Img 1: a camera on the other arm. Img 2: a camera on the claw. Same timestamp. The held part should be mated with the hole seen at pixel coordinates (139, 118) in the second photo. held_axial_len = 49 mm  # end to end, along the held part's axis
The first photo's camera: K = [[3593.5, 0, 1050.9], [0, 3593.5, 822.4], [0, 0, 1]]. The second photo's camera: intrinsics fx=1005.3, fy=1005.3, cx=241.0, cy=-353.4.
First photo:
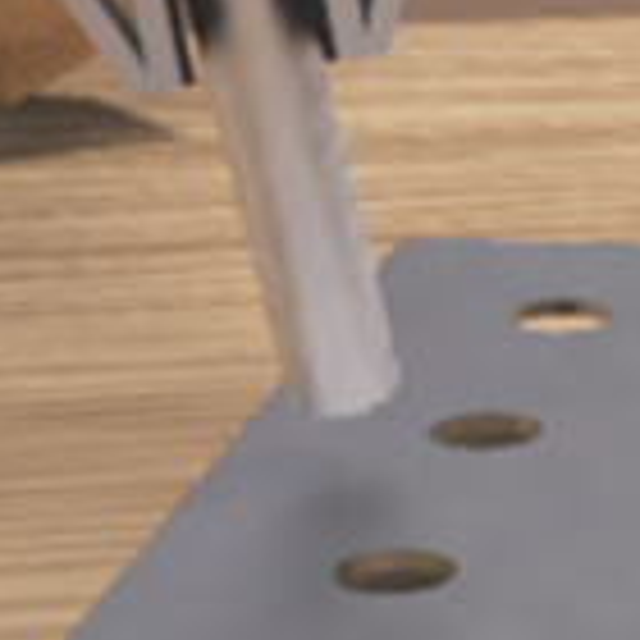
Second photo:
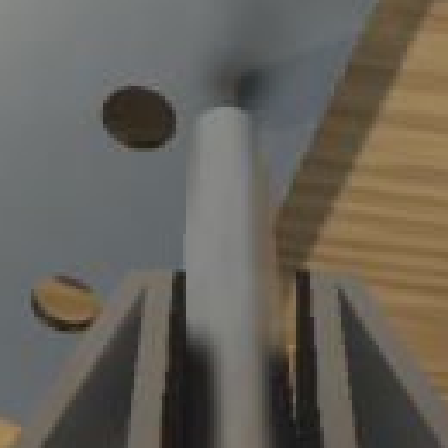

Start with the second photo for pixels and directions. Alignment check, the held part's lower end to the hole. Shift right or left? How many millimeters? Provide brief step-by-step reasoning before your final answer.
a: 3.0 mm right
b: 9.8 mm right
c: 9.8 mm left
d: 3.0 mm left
Tip at [224, 139], hole at [139, 118]
Gap along the axis ≈ 4.2 mm
Pushed straight in, it lands at [229, 112]
Its miss has a component of 86.4 px right
Scale that way ≈ 8.83 px/mm
Offset = 86.4 / 8.83 = 9.8 mm
Answer: c
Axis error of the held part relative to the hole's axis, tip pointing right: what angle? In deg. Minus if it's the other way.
-7
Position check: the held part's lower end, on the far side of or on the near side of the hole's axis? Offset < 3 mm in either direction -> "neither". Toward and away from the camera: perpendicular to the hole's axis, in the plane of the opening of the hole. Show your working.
The second photo: tip at [224, 139], hole at [139, 118]
The first photo: tip at [346, 396], hole at [485, 430]
Let g be the gap along the axis, d the offset away from the second photo's camera, and s the offset to the right in the second photo
s ≈ 9.8 mm
In the second photo it looks -0.6 mm out along the axis: 0.67 g + 0.75 d - 0.04 s = -0.6
In the first photo it looks 3.0 mm out along the axis: 0.95 g + 0.32 d + 0.03 s = 3.0
Solving: g = 4.2 mm, d = -4.0 mm
Answer: near side
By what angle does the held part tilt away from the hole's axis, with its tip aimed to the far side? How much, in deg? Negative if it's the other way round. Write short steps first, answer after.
If it were straight, the held part would be seen about 42° from end-on
It's seen about 33° from end-on
Its back end leans 42 - 33 = 9° to the near side, so its tip points to the far side
Answer: 9
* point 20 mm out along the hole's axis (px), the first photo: [470, 174]
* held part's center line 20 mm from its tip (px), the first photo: [284, 150]
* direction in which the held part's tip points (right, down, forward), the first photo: [0.11, 0.81, 0.58]
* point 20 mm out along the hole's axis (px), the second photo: [94, 267]
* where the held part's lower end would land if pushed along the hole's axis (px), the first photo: [350, 449]
